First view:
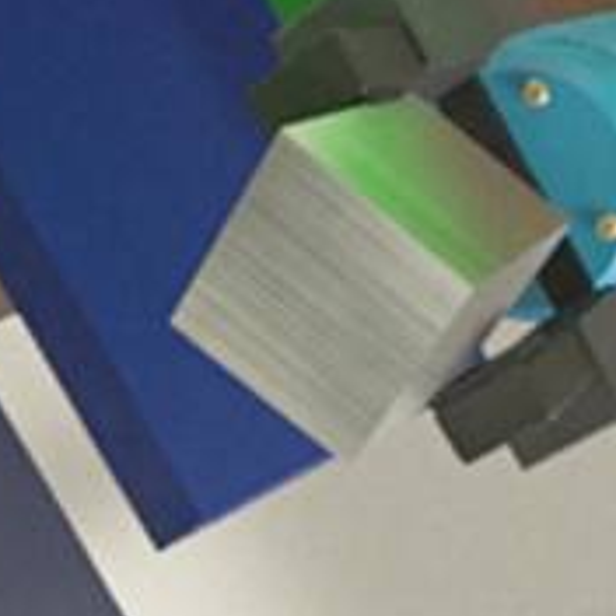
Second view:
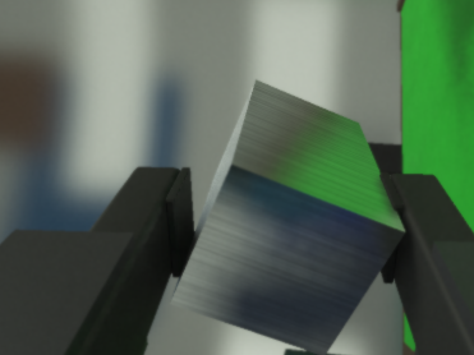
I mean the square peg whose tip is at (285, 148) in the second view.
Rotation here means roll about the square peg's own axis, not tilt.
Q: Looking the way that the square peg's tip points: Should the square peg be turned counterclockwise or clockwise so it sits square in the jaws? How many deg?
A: counterclockwise, 22 deg
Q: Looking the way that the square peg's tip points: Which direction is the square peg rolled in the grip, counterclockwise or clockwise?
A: clockwise
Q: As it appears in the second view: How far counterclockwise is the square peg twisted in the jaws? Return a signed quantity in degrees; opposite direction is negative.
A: -22
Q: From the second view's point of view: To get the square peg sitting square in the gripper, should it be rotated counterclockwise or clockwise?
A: counterclockwise
